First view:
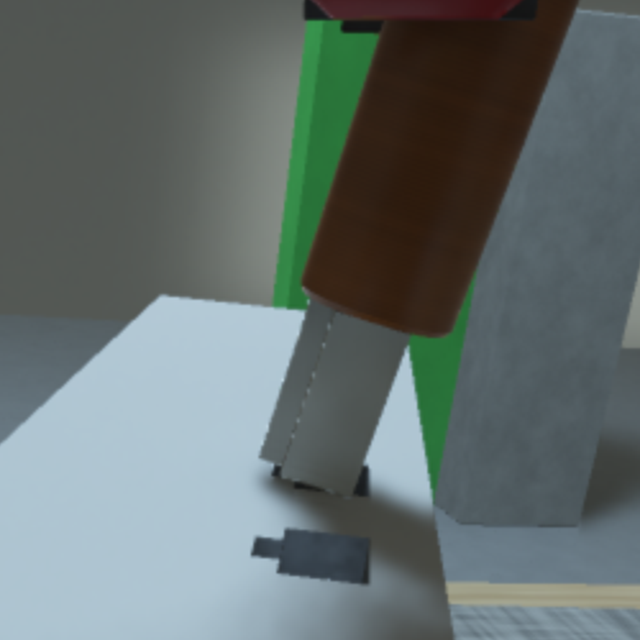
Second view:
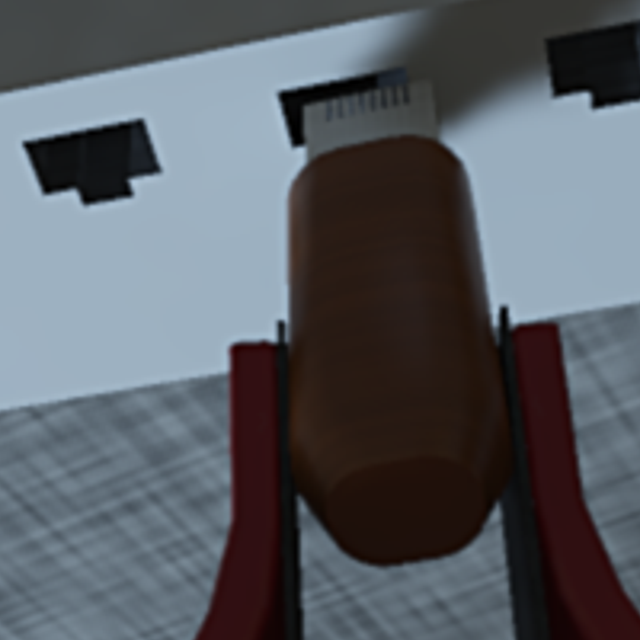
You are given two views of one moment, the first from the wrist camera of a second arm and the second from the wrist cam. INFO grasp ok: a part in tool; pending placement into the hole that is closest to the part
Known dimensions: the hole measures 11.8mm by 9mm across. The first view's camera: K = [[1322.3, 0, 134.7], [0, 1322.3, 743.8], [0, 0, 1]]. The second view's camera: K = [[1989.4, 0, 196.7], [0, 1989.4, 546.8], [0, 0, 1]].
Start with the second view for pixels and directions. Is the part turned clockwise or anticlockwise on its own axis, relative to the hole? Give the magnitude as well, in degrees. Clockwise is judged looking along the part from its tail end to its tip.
1° anticlockwise

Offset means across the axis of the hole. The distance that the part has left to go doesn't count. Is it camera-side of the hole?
No.

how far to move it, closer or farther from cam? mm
closer, 1 mm

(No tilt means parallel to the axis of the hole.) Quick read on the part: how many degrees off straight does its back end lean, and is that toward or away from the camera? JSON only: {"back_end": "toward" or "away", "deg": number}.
{"back_end": "toward", "deg": 11}
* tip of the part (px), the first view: (316, 470)
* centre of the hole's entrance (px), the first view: (332, 476)
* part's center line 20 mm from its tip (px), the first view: (394, 249)
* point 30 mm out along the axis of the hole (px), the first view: (385, 123)
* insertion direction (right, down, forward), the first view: [-0.08, 0.89, 0.45]
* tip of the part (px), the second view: (373, 123)
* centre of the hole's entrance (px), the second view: (347, 108)
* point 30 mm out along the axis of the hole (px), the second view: (362, 342)
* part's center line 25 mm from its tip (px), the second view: (385, 269)
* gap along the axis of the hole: 1 mm
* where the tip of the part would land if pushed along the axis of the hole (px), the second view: (373, 116)
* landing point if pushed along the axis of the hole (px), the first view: (315, 479)
